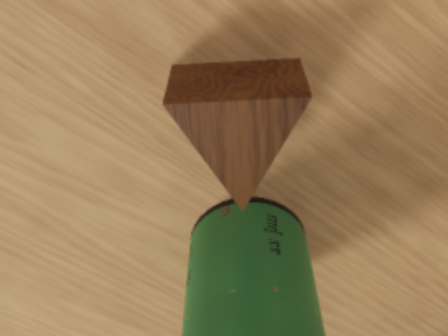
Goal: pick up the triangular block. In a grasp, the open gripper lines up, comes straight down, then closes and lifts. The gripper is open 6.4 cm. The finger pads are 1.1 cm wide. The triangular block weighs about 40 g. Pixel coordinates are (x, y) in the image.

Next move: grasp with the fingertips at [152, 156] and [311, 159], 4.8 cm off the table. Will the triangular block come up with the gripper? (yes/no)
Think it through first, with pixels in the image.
Way in: clear.
Between the pads: nothing. They close 0.8 cm short of it.
Answer: no
